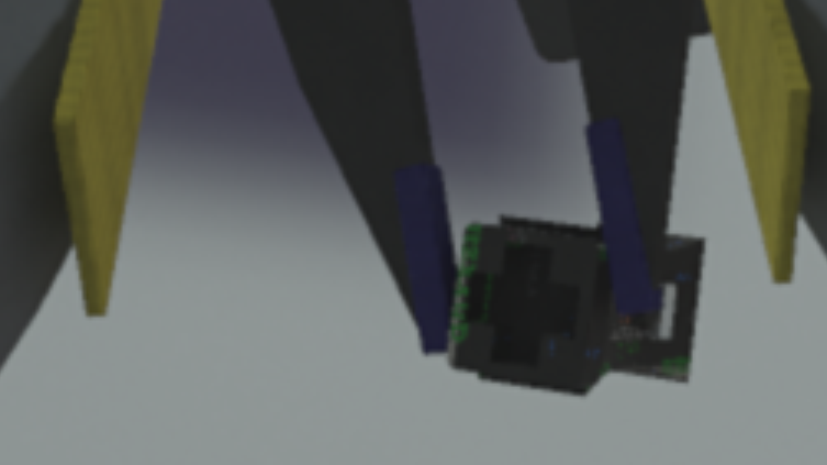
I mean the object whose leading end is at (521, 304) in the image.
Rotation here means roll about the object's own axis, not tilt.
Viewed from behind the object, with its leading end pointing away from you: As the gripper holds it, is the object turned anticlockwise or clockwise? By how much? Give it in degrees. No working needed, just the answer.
19 degrees anticlockwise

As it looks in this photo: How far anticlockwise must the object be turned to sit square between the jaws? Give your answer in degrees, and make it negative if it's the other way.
19

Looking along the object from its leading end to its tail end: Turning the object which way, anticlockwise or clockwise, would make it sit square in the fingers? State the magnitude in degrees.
19 degrees anticlockwise

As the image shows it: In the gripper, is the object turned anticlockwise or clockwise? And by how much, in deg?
19 degrees clockwise
